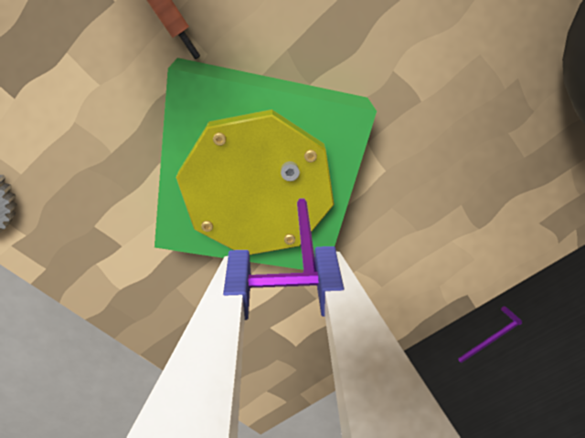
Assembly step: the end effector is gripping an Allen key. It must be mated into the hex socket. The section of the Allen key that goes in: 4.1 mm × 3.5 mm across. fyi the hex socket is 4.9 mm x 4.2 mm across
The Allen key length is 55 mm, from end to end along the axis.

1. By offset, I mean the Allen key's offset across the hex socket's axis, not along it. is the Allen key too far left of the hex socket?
no
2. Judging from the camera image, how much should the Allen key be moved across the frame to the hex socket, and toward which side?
4 mm toward the left
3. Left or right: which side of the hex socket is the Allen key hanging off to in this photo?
right
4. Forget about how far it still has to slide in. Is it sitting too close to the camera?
Yes
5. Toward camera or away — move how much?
7 mm away from the camera.
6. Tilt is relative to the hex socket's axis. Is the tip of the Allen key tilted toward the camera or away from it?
away
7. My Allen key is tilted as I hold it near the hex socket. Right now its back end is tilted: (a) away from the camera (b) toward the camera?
b
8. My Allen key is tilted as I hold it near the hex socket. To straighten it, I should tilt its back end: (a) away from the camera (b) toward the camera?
a
